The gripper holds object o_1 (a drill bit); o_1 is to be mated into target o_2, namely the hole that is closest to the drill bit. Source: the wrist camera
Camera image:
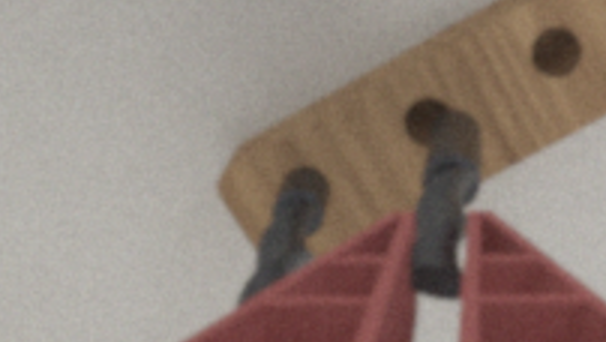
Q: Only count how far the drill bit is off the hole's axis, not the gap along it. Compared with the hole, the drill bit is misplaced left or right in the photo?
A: Right

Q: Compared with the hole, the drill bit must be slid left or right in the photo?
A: Left

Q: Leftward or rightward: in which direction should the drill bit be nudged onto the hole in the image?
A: Leftward

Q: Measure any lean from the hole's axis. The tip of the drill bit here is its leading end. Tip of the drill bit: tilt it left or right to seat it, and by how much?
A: Left by 4°

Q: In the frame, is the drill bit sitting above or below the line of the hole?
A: Below

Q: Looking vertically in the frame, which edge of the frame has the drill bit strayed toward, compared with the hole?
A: The bottom edge

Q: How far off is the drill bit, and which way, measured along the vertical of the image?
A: 2.1 mm toward the bottom
